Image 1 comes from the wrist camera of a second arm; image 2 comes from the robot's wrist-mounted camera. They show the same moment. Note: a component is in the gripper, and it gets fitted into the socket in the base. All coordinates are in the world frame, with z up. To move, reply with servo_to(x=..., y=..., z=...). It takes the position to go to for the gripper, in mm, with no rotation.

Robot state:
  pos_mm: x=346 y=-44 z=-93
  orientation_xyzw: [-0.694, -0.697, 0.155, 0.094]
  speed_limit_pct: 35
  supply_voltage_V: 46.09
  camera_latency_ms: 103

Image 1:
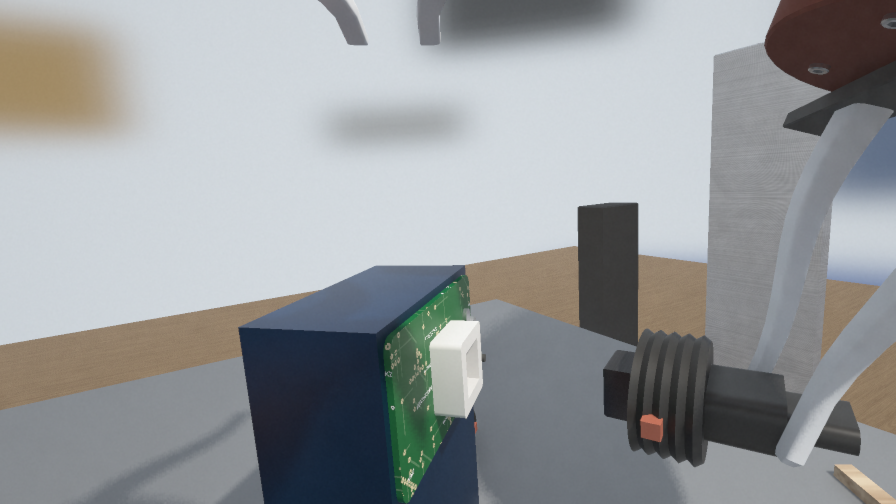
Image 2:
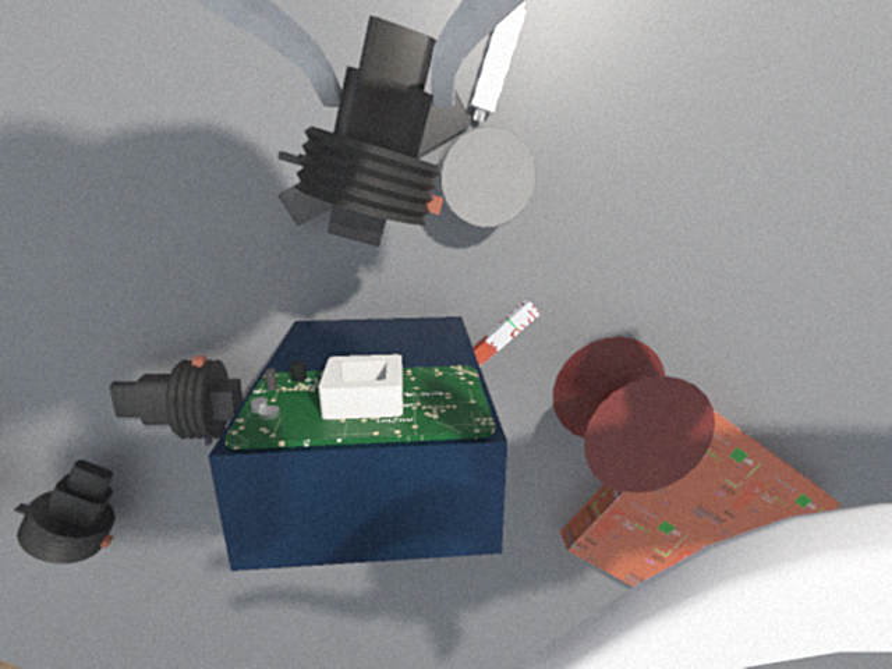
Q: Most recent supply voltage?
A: 46.09 V
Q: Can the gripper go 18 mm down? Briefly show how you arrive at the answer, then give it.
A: Now at x=346 y=-44 z=-93
Move by x=0 y=0 z=-18
x: 346 + 0 = 346
y: -44 + 0 = -44
z: -93 - 18 = -111
Answer: servo_to(x=346, y=-44, z=-111)
